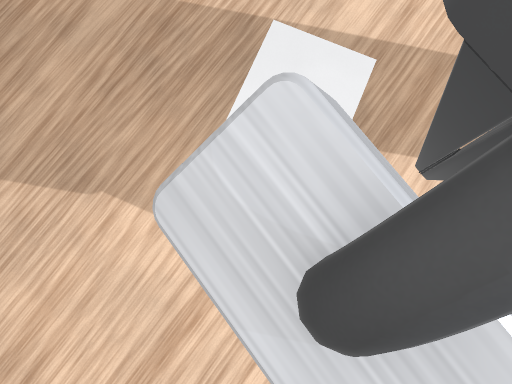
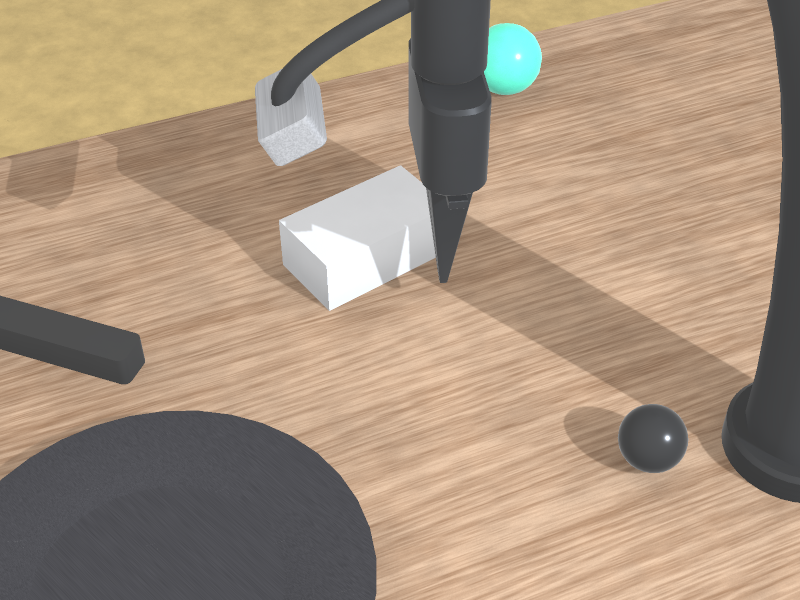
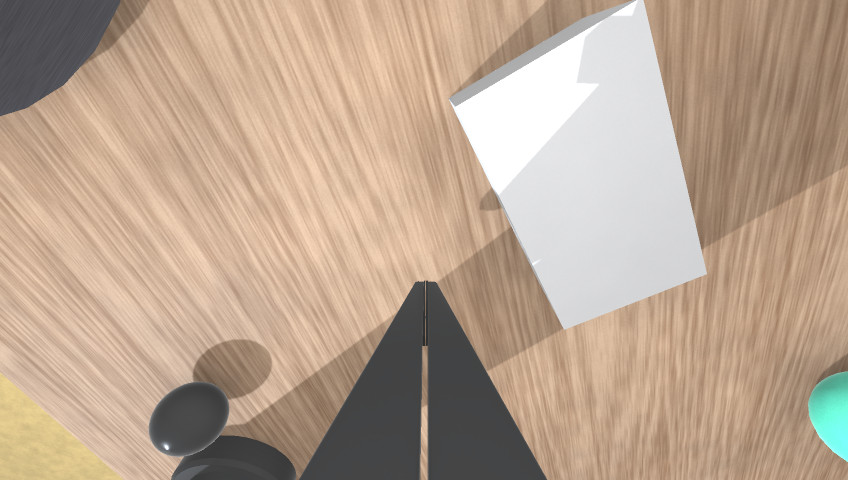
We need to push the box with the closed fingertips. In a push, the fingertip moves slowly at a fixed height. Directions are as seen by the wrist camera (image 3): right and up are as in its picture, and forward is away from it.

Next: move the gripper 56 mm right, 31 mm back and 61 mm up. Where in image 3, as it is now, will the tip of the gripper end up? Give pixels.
(572, 135)

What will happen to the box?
It slides, and turns clockwise by about 35° (seen from above).

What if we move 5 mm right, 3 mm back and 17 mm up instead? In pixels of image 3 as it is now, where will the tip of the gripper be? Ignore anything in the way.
(436, 250)
